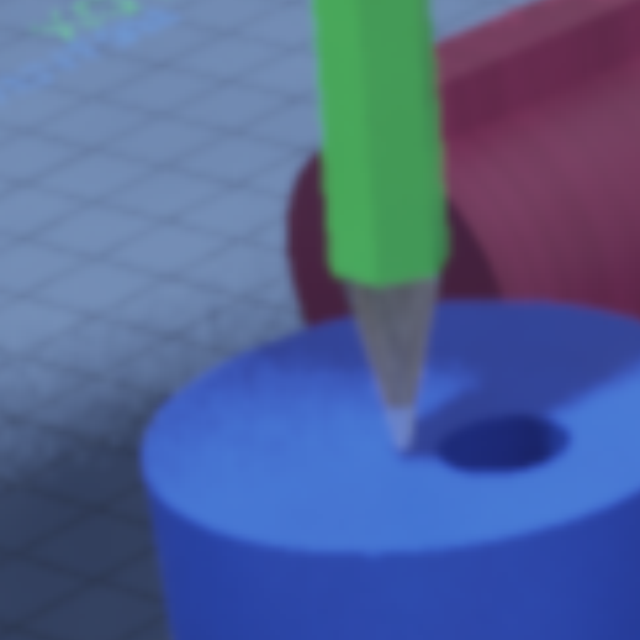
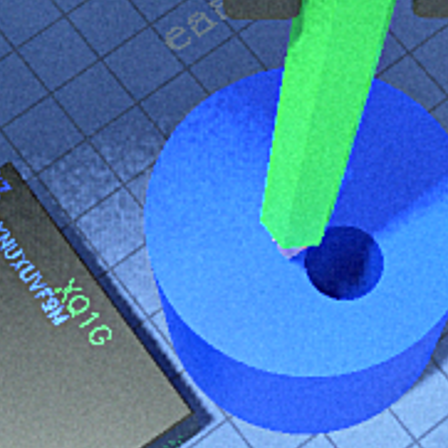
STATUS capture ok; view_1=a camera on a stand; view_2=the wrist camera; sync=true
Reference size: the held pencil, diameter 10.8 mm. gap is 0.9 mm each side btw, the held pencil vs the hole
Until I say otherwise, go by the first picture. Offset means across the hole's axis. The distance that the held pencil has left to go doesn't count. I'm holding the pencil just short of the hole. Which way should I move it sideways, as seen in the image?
Right.

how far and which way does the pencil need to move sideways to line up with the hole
9 mm right

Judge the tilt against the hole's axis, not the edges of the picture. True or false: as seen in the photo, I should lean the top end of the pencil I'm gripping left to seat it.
True

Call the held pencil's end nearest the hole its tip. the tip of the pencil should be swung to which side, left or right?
right

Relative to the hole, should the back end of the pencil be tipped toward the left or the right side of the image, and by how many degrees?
Toward the left side, 3.5 degrees
